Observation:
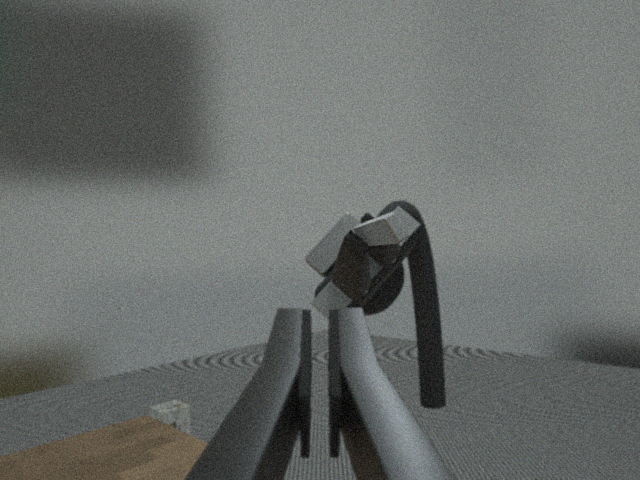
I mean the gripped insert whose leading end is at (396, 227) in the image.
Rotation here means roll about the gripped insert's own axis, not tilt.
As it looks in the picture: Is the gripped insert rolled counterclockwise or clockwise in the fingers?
Clockwise
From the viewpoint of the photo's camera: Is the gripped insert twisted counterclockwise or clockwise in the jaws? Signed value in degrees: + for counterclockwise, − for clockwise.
-15
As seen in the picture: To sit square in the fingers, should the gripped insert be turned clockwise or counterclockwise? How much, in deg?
15 deg counterclockwise
